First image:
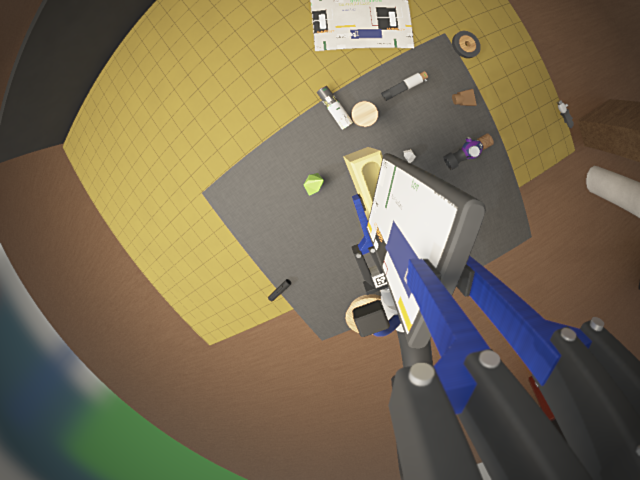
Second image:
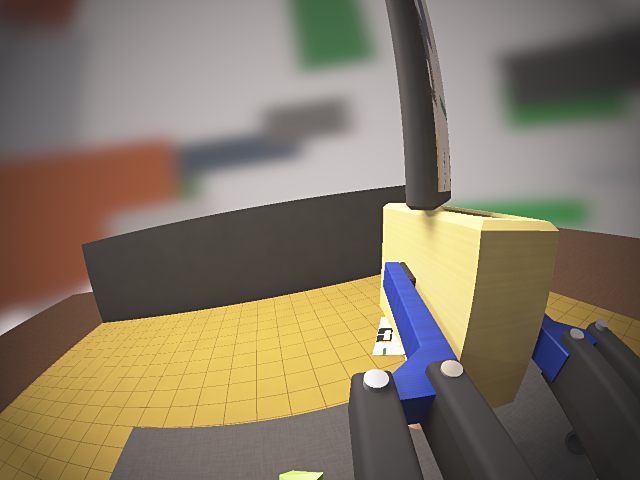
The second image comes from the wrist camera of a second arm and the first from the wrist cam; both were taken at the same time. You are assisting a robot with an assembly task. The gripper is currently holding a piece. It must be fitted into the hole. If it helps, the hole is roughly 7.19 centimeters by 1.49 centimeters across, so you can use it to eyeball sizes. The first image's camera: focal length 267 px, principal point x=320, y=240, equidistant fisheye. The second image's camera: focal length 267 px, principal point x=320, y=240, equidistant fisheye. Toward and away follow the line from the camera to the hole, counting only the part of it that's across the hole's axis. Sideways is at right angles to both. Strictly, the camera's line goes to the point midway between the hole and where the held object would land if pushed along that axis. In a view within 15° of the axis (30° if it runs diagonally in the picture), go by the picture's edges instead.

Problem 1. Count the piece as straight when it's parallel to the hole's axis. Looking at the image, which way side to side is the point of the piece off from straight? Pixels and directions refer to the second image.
Right
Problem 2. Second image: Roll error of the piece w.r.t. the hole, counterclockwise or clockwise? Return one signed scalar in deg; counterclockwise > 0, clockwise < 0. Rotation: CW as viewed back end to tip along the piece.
-32
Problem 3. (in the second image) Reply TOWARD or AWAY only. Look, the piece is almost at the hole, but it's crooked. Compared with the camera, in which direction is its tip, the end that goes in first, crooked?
AWAY
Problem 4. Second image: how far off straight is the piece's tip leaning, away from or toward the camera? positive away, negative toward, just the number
+2°
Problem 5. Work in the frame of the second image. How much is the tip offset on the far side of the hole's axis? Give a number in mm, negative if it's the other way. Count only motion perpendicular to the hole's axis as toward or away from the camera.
8.4
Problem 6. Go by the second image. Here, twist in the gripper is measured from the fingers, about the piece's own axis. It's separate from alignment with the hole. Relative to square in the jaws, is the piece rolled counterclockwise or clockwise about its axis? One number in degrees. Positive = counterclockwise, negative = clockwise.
-11
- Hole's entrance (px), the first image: x=383, y=203
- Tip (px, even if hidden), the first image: x=379, y=193
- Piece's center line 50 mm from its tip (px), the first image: x=395, y=214
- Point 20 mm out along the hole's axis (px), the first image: x=389, y=210
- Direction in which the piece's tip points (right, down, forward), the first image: [0.01, -0.42, 0.91]
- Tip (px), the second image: x=434, y=203
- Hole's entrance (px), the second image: x=445, y=208
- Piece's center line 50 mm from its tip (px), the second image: x=425, y=81
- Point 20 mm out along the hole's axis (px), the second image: x=445, y=152
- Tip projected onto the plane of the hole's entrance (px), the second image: x=434, y=206
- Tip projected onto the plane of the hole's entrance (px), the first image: x=379, y=193
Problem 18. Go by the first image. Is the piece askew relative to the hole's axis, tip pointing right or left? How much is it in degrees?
Right, 2°
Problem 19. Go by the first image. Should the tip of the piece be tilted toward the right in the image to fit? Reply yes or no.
no
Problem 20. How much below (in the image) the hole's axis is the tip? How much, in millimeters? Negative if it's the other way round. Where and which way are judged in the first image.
-8.6
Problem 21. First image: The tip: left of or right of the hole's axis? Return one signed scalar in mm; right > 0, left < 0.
-3.9
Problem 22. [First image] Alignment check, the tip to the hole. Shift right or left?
Right
